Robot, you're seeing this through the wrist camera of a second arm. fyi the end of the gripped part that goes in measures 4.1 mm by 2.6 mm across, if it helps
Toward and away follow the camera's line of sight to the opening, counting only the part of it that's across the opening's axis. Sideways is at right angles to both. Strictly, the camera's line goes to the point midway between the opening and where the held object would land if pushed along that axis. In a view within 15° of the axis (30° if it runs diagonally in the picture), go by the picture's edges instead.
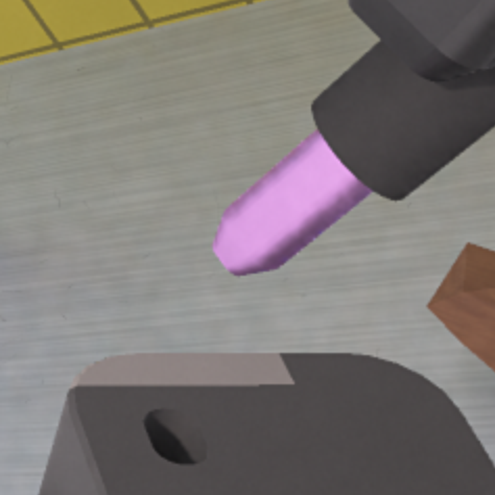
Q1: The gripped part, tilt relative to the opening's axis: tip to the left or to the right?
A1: left

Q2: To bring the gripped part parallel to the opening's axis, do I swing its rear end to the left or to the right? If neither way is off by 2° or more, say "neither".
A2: left

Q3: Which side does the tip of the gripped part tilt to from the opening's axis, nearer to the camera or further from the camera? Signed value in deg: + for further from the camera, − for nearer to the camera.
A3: 0

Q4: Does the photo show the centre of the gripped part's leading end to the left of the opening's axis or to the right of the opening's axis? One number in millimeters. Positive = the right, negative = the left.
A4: -0.5

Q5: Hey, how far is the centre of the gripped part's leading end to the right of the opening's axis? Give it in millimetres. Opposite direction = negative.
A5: -0.5

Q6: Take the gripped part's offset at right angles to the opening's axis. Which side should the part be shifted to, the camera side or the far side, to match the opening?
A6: The camera side, 1.1 mm.

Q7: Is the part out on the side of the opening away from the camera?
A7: Yes

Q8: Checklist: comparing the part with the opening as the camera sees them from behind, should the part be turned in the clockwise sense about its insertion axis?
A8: Yes

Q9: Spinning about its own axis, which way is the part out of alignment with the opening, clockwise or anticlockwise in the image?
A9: It's out anticlockwise.

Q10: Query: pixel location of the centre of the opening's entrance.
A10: (175, 436)

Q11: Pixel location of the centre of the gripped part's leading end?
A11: (228, 258)

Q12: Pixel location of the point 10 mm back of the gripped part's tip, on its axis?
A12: (374, 134)

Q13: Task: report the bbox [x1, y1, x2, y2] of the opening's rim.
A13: [143, 408, 208, 464]

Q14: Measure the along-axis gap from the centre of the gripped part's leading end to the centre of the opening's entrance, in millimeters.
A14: 11.7 mm

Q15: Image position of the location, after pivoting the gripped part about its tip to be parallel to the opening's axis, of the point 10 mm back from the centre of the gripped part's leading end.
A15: (286, 93)

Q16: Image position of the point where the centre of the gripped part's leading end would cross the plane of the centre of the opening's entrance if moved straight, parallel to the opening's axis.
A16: (171, 421)

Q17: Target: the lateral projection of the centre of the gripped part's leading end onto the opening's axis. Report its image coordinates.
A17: (233, 272)

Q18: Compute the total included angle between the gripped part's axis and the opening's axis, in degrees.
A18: 26°
